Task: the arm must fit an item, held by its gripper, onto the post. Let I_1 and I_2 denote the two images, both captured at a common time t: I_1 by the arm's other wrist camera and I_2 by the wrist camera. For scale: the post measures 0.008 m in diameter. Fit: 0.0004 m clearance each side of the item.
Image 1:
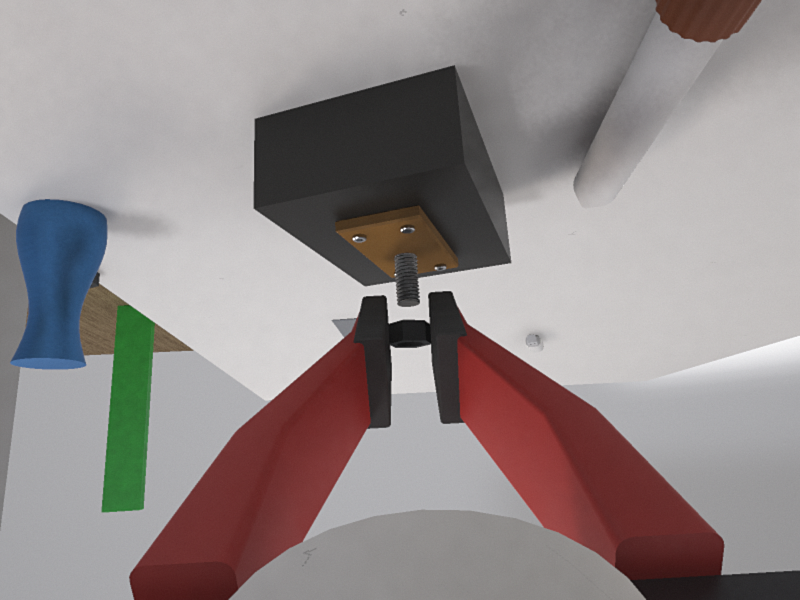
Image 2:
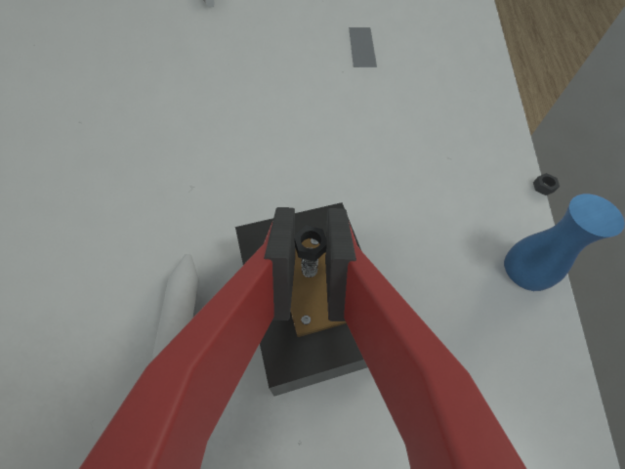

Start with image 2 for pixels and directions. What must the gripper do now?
It's lined up and straight, so slide it straight on.
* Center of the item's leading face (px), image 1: (409, 323)
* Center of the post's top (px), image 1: (408, 304)
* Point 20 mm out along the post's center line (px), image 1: (412, 363)
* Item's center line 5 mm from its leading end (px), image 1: (410, 338)
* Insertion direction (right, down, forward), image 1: [-0.06, -0.96, 0.27]
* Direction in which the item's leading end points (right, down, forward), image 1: [-0.04, -0.97, 0.26]
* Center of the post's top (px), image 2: (309, 254)
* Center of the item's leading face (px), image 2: (310, 247)
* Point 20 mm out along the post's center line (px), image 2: (310, 231)
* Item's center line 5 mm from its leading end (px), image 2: (310, 241)
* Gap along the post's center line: 6.7 mm
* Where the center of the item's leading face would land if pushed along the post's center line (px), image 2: (310, 254)
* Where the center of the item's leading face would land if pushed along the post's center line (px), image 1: (408, 304)
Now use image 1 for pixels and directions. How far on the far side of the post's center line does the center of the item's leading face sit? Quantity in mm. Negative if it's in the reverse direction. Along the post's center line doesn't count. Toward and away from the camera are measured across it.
0.1
